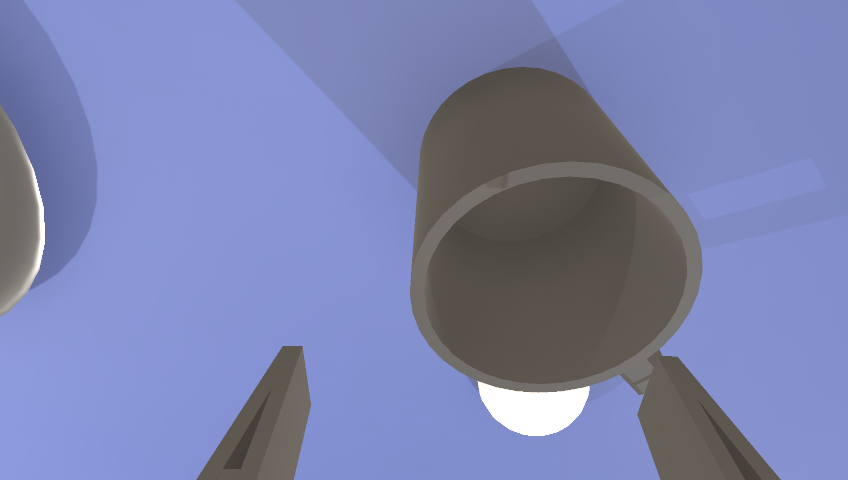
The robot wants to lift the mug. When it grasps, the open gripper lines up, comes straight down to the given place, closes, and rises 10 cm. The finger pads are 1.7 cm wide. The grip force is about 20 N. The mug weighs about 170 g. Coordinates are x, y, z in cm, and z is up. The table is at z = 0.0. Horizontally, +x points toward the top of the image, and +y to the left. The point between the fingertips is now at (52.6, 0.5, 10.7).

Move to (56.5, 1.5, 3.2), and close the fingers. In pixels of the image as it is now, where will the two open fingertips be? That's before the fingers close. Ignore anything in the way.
(311, 81) and (552, 86)

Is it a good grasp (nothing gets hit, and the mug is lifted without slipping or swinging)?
No

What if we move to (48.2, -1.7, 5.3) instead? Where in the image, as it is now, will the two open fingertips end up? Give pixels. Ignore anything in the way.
(423, 350) and (629, 356)
